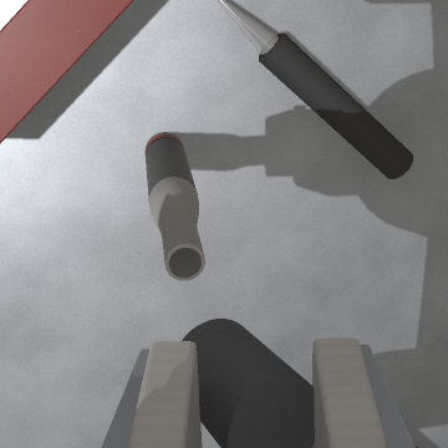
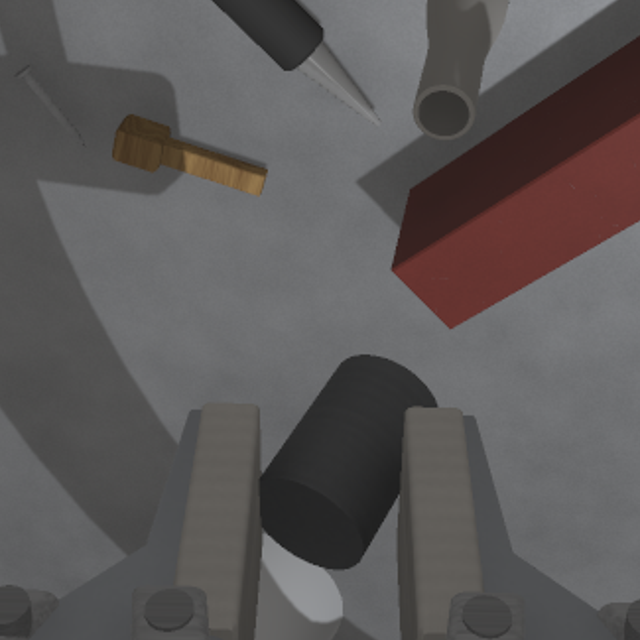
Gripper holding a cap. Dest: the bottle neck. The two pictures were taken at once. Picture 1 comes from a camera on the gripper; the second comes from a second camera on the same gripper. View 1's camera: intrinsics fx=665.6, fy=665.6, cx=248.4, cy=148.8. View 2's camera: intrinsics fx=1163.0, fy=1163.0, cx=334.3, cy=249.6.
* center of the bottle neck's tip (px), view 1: x=185, y=262
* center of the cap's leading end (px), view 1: x=213, y=360
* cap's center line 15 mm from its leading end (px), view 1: x=253, y=403
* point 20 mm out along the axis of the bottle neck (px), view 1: x=192, y=300
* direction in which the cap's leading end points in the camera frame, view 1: [-0.45, -0.14, 0.88]
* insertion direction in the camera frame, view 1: [-0.17, -0.26, 0.95]
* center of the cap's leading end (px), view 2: x=387, y=397
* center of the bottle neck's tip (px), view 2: x=443, y=113
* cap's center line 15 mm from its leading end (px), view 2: x=333, y=481
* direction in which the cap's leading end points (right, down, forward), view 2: [0.46, -0.59, 0.67]
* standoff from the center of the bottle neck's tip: 58.8 mm
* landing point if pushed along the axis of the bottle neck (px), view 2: x=437, y=162
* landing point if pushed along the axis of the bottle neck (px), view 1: x=185, y=228

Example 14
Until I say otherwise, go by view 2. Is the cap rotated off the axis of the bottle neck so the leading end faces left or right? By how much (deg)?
16° right

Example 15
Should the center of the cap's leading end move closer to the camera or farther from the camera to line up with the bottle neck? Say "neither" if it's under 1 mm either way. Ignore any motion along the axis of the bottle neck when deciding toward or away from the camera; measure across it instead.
closer

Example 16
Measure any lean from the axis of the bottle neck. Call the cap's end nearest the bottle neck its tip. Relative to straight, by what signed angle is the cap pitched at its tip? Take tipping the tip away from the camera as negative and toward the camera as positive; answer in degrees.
+7°

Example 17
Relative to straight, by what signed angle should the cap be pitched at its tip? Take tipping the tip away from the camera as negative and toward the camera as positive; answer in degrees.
-7°
